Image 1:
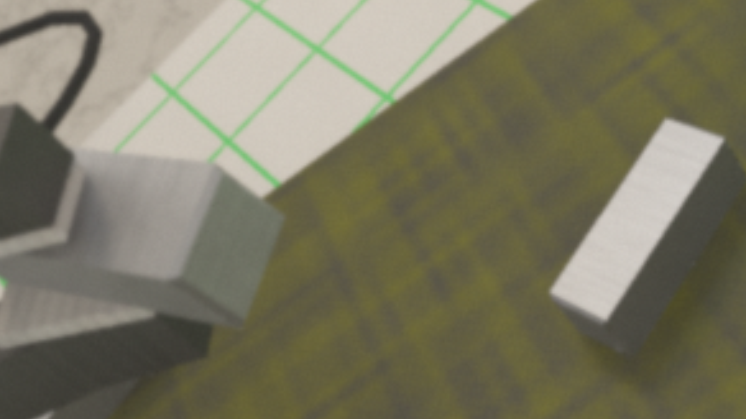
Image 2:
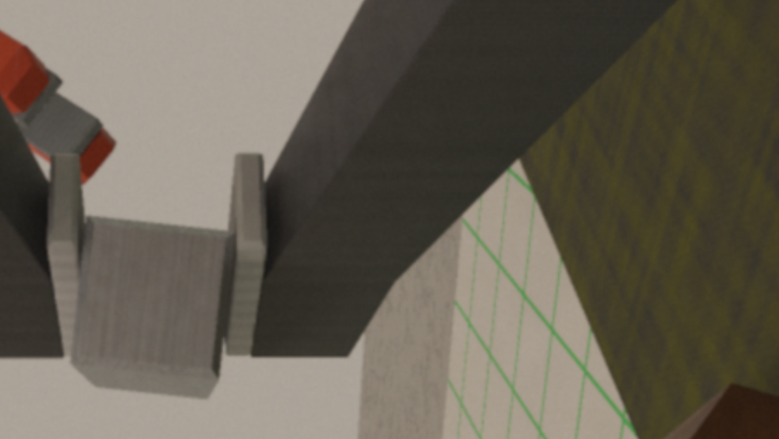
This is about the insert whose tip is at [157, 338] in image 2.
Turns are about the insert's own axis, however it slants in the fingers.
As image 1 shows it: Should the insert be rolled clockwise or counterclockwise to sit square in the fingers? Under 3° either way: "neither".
clockwise
